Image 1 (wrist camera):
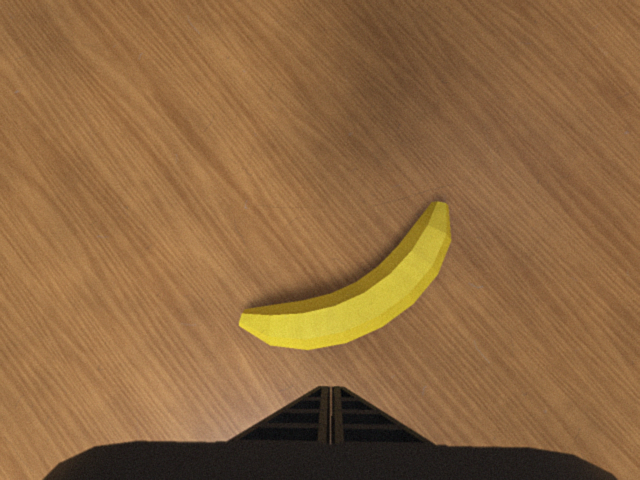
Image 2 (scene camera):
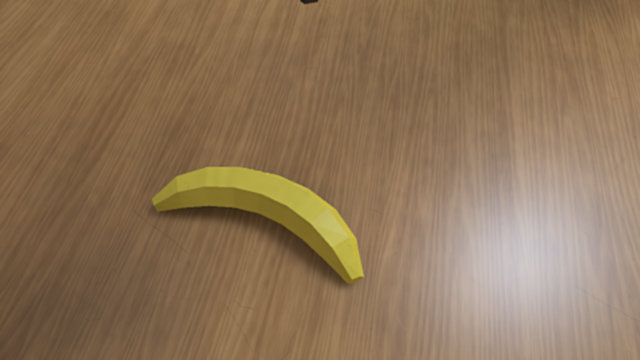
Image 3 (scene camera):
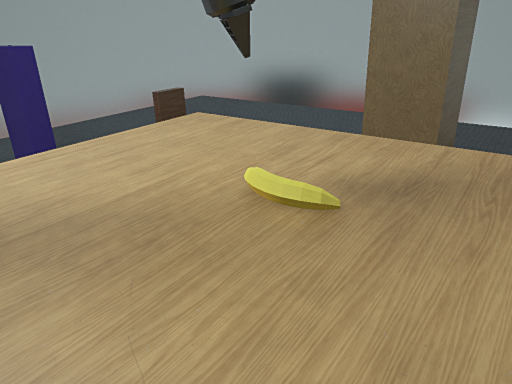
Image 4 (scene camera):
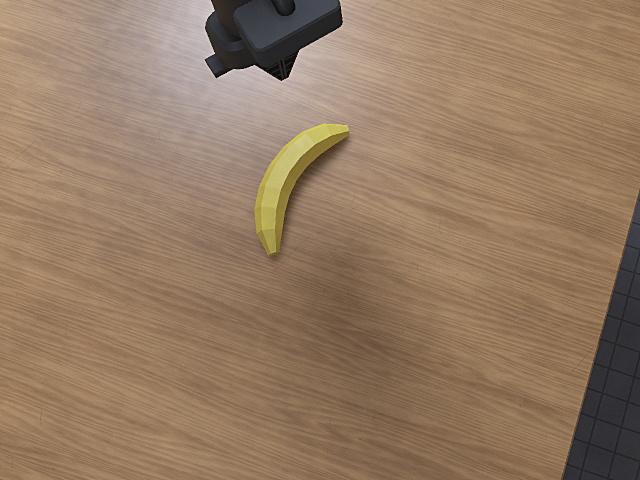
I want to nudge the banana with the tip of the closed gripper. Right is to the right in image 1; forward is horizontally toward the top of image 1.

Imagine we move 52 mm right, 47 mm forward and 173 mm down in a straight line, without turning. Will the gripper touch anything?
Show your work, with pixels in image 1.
Path of the gripper's tip: (330, 396) to (406, 269)
Height above the table: 174 mm to 1 mm
After 157 mm, a finger hits the banana at (399, 283).
Answer: Yes.
